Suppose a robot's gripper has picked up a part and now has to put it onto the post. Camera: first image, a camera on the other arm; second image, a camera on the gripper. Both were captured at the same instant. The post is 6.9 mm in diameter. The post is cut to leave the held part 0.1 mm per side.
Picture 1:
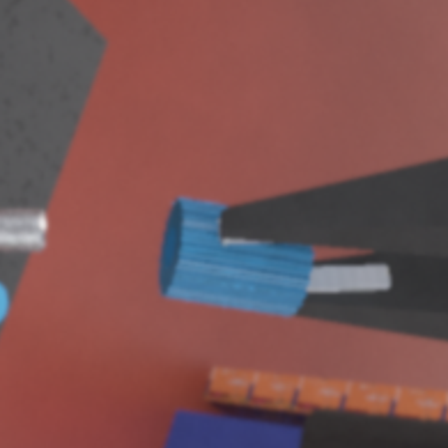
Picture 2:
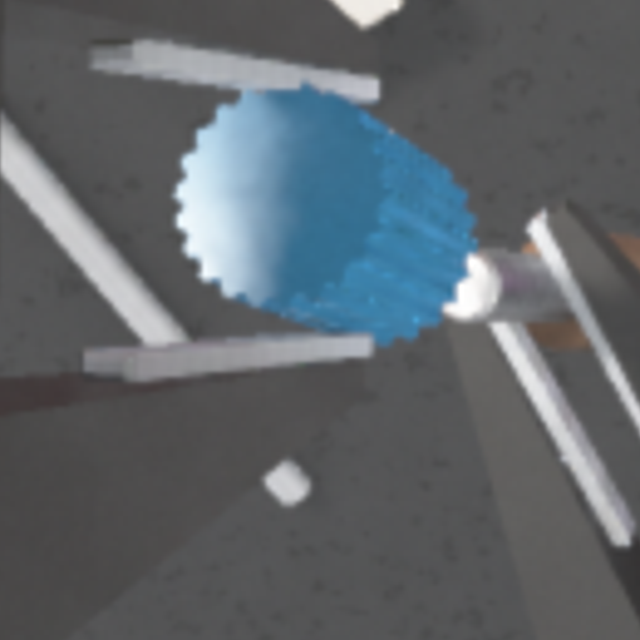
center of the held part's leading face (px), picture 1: x=170, y=246
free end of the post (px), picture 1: x=44, y=230
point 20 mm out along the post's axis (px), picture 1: x=165, y=232
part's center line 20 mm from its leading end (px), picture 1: x=282, y=265
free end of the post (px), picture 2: x=463, y=284
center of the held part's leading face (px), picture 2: x=381, y=245
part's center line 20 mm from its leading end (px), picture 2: x=292, y=199
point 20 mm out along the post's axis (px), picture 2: x=372, y=280
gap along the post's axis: 21.0 mm
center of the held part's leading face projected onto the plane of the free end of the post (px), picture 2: x=475, y=253
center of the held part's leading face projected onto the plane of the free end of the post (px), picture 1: x=44, y=244
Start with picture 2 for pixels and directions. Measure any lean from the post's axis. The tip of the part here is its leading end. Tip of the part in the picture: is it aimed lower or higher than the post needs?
lower
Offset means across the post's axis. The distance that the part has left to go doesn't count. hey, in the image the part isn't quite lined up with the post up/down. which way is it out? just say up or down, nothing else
up
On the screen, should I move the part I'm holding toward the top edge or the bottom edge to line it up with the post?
bottom
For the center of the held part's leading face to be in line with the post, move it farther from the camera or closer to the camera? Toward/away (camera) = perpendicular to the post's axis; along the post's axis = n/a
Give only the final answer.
farther
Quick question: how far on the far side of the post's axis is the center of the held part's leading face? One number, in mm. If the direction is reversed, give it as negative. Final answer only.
-1.1
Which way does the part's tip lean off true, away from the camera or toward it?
Away
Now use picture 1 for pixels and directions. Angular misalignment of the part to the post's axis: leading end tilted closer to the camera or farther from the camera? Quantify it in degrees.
closer, 5 deg
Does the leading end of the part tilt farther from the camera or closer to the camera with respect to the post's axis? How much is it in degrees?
closer, 5 deg
